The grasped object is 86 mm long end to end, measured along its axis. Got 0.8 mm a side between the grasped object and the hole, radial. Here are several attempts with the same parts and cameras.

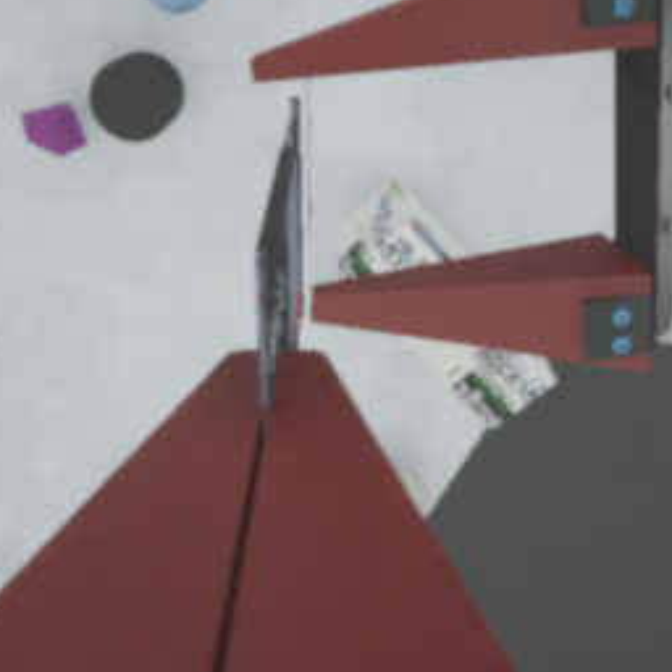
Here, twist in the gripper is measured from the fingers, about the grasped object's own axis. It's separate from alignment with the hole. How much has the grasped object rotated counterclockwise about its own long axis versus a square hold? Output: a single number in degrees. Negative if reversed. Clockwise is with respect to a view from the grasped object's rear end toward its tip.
0

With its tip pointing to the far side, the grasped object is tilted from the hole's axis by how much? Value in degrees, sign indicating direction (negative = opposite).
0

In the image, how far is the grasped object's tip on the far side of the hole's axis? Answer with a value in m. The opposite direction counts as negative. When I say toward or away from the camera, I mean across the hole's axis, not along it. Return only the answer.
0.0000

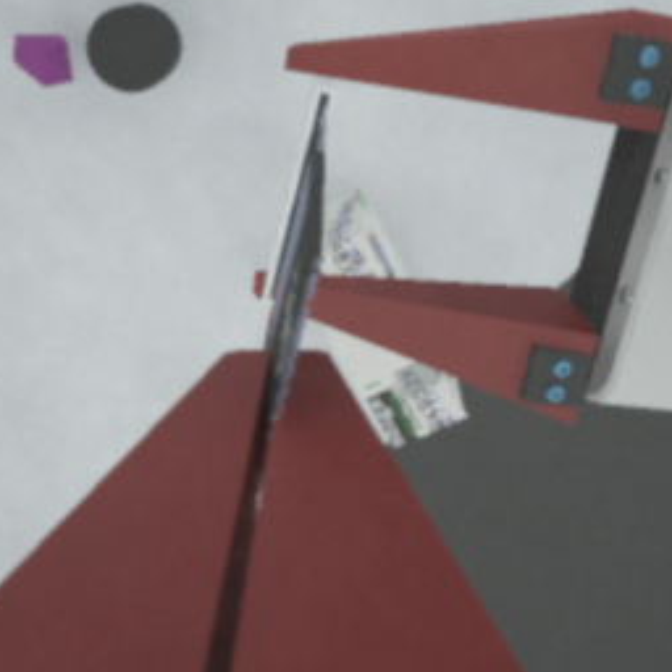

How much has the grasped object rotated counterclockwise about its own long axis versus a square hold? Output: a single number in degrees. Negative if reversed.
-15

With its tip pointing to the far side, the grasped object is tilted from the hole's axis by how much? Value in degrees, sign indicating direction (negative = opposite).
0

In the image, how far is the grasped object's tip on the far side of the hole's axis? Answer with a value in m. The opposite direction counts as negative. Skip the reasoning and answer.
0.0000

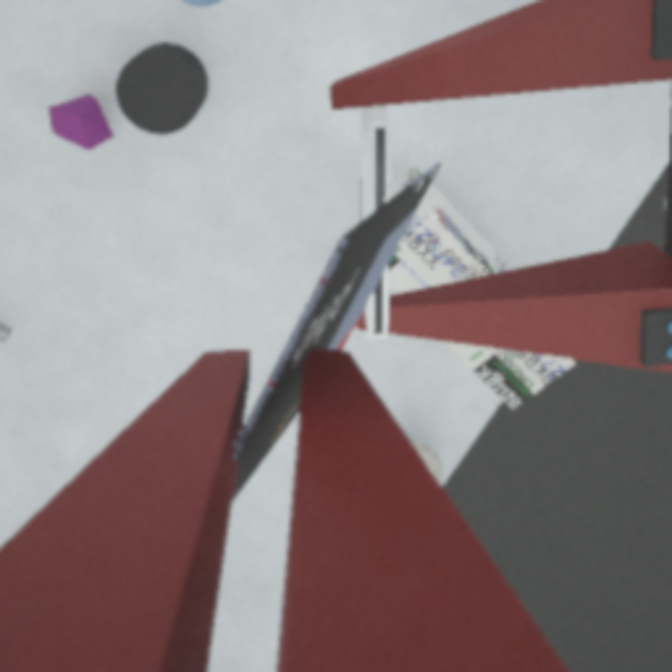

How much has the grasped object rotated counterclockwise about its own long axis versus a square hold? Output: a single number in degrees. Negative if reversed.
-27

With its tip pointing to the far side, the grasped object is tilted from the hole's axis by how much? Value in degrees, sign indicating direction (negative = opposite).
15

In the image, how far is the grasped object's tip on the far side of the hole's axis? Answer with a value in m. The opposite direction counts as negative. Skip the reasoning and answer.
0.0006

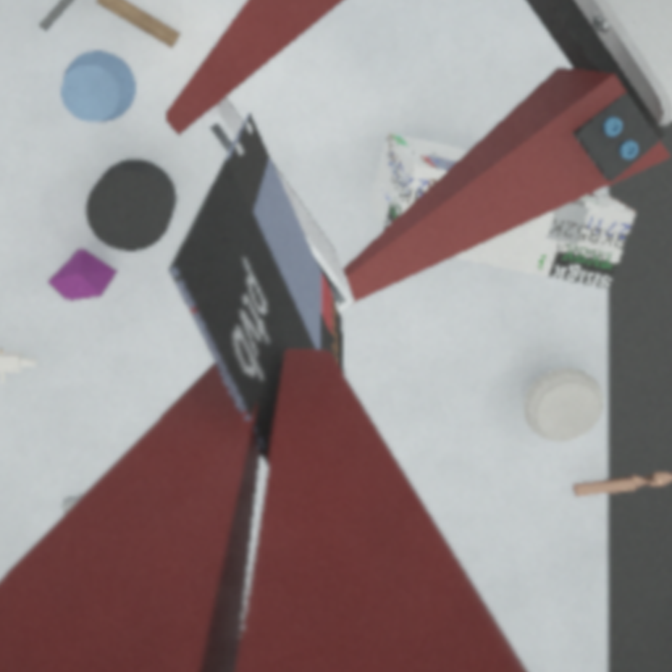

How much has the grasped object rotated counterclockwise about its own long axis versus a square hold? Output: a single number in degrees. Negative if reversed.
22

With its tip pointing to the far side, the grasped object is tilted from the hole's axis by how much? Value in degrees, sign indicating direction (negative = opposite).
-1

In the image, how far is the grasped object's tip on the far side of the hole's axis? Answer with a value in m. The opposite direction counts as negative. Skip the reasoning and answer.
-0.0017
